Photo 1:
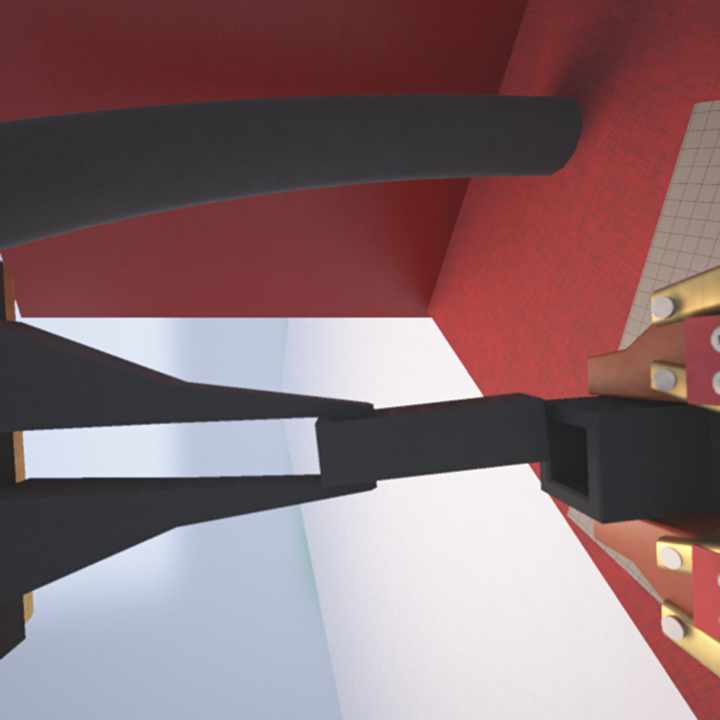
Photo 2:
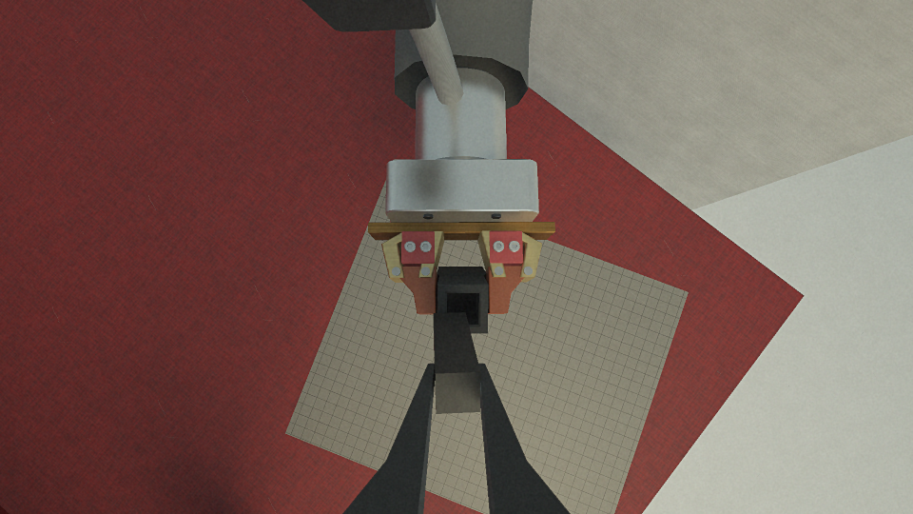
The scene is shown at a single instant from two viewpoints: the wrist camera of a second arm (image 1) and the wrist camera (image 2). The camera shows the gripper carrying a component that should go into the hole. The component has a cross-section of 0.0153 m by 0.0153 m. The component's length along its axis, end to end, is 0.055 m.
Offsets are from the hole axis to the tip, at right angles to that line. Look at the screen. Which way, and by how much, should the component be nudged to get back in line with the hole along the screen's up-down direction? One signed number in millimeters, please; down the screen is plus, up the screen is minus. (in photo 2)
-8.2 mm

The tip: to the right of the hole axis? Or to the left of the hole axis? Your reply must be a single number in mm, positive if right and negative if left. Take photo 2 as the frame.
-6.5

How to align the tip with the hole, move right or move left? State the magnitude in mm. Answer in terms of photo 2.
6.5 mm right

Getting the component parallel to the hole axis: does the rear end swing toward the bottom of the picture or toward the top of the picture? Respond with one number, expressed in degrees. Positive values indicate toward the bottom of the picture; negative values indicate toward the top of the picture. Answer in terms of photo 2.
-8

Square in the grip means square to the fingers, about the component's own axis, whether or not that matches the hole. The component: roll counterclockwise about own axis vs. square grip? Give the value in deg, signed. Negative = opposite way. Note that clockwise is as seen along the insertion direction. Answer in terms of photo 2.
0

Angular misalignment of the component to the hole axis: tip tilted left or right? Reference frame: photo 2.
Left

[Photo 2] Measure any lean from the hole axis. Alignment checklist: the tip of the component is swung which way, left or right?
left

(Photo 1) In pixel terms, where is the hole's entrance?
[565, 455]

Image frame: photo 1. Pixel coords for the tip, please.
[533, 424]

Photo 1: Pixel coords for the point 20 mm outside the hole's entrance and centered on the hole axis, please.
[486, 463]

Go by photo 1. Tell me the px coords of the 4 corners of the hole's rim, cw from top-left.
[545, 418], [584, 429], [587, 498], [548, 479]

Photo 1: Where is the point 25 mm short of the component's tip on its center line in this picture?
[437, 435]

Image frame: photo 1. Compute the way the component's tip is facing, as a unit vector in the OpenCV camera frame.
[0.99, -0.11, 0.02]

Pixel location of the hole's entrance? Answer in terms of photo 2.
[462, 309]

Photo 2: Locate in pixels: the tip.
[449, 327]

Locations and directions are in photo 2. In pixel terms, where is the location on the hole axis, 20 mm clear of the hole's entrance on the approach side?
[464, 320]

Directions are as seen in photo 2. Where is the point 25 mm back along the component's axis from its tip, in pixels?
[452, 352]

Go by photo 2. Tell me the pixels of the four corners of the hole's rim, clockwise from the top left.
[446, 293], [479, 293], [479, 325], [446, 325]

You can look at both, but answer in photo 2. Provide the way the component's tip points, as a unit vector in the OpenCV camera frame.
[-0.07, -0.23, 0.97]

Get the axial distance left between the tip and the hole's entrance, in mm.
3.2

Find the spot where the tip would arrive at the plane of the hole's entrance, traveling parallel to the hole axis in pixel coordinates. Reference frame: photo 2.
[449, 326]

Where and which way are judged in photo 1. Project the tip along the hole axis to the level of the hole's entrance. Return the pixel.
[545, 423]
